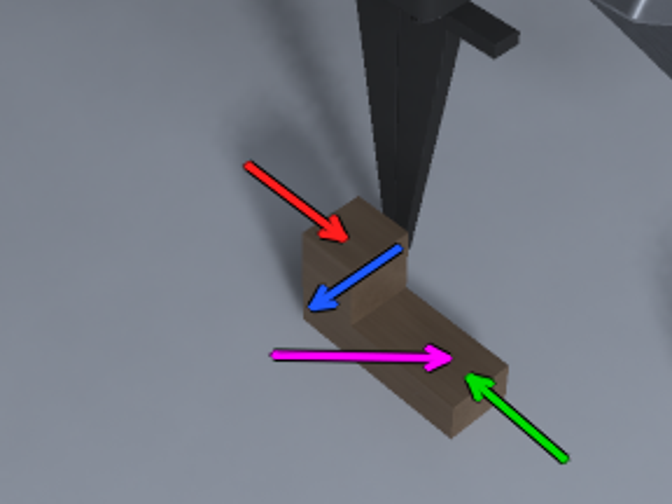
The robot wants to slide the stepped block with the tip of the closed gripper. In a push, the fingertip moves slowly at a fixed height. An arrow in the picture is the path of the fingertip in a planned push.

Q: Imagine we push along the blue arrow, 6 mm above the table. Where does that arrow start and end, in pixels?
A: From (398, 248) to (313, 306)

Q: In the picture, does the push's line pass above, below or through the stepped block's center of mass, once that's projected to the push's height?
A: Above it

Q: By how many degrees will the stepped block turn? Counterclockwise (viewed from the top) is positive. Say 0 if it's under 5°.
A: 33
